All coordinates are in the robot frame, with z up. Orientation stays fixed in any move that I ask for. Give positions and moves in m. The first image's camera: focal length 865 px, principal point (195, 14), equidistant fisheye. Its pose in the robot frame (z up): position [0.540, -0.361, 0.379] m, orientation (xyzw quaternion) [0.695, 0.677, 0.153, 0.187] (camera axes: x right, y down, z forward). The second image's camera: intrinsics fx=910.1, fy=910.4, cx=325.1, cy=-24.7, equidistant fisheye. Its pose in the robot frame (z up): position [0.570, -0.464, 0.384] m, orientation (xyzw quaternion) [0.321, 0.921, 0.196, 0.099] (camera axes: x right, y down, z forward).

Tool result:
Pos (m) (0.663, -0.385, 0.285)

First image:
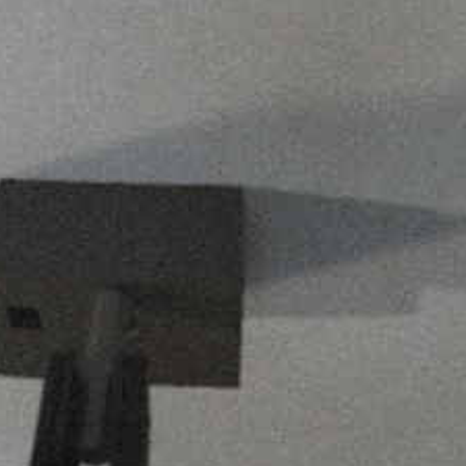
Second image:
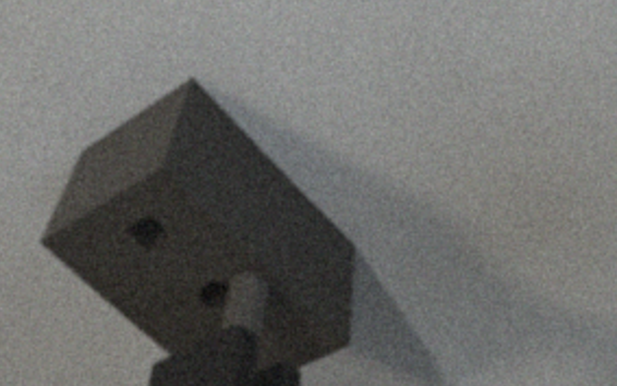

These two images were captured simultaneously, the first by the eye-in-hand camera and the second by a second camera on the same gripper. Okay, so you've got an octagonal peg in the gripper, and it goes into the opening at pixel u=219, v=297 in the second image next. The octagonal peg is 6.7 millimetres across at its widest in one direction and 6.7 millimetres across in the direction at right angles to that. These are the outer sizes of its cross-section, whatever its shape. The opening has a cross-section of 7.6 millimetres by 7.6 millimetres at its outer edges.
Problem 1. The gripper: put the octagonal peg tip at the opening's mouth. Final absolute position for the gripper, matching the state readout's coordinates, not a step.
(0.671, -0.385, 0.284)
